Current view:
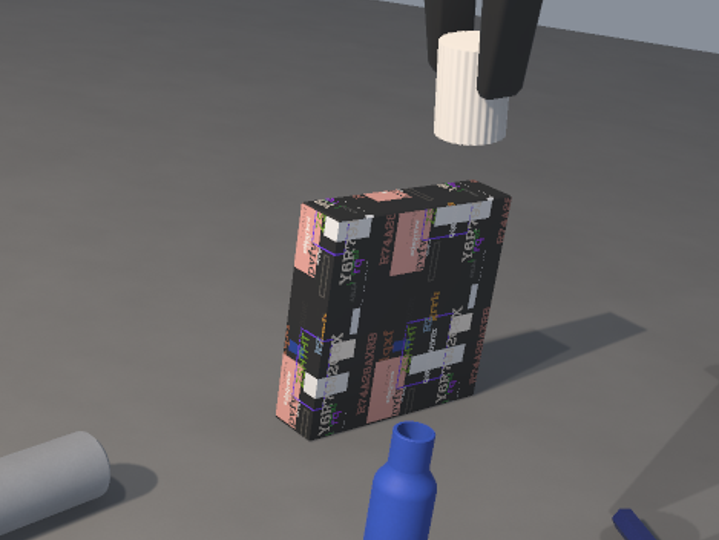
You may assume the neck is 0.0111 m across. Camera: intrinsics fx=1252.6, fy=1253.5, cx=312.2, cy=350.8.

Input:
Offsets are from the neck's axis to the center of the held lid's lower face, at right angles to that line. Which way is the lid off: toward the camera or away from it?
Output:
Away from the camera, 5 mm.
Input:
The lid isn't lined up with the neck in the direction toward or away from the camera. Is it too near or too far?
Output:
Too far
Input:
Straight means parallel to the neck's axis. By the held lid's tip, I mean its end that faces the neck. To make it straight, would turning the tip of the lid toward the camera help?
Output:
Yes
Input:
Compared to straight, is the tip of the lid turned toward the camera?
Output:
No
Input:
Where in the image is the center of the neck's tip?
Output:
(414, 431)
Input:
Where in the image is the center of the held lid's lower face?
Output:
(469, 132)
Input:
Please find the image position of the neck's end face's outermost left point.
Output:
(393, 427)
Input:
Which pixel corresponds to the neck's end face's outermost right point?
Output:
(435, 434)
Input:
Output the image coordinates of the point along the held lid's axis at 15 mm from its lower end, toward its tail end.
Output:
(473, 70)
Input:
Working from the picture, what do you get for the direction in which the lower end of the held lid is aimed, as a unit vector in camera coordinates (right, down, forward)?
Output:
[0.00, 0.87, 0.50]
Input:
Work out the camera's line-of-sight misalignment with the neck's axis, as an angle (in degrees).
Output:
63
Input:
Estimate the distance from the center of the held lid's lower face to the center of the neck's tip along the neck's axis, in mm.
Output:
78
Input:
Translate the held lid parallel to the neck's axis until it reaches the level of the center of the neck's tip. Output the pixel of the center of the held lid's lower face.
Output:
(418, 422)
